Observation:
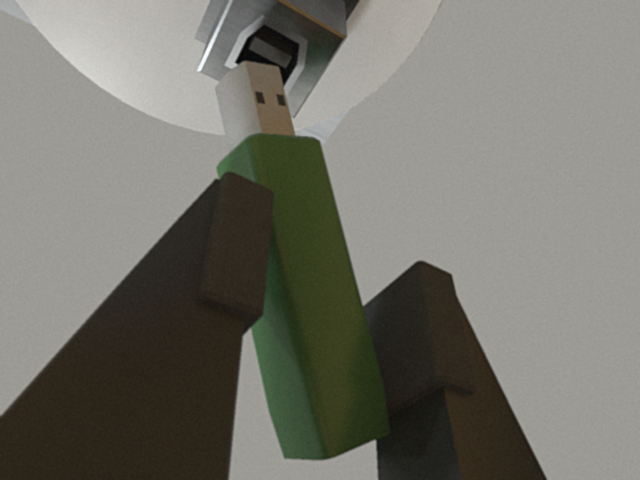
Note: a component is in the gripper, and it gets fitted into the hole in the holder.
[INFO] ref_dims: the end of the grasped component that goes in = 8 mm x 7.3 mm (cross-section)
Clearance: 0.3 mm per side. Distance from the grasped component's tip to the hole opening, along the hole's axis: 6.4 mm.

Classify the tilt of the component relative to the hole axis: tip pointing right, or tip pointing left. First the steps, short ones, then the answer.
Tip at (249, 76)
50 mm back along its center line: (331, 422)
If it were straight, that would be at (192, 393)
The difference has a component of 164.2 px right
At about 9.45 px/mm, that's 164.2 / 9.45 = 17.4 mm
Its tail end leans asin(17.4 / 50) = 20° that way, so its tip points left
Final answer: Left

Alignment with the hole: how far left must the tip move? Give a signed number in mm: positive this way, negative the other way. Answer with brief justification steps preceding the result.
Tip at (249, 76), hole at (270, 55)
Gap along the axis ≈ 6.4 mm
Pushed straight in, it lands at (253, 55)
Its miss has a component of 16.9 px left
Scale that way ≈ 6.53 px/mm
Offset = 16.9 / 6.53 = 2.6 mm
Final answer: -2.6

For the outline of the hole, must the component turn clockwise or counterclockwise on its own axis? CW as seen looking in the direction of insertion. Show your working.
Across its tip, its midline runs from (225, 72) to (272, 79)
Matched to the hole, that would run from (224, 73) to (272, 79)
So it's rolled about 2° clockwise
Final answer: Counterclockwise

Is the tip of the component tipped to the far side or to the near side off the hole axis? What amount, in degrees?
Near side, 29 degrees
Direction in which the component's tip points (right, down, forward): [-0.24, -0.95, 0.19]
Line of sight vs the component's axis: 61 degrees
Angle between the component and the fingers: 35 degrees
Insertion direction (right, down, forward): [0.00, -0.73, 0.68]
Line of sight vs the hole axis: 28 degrees
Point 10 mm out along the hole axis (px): (265, 89)
